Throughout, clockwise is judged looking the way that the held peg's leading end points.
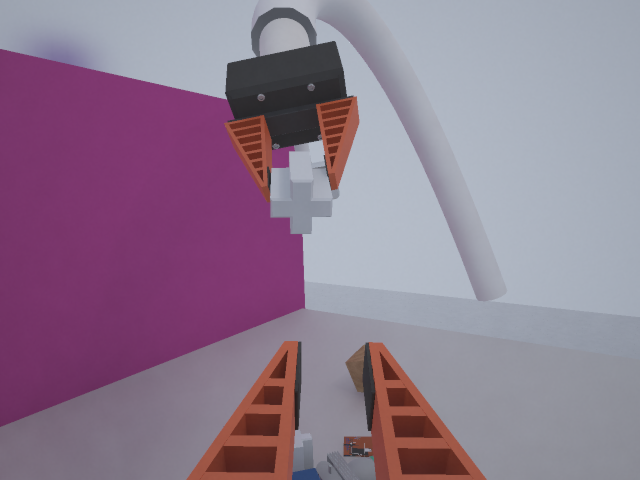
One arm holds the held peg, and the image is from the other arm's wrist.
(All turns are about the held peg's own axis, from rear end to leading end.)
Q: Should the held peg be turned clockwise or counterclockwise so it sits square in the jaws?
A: Clockwise
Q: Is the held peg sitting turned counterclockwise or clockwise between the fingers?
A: Counterclockwise
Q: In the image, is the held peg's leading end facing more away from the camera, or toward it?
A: Toward
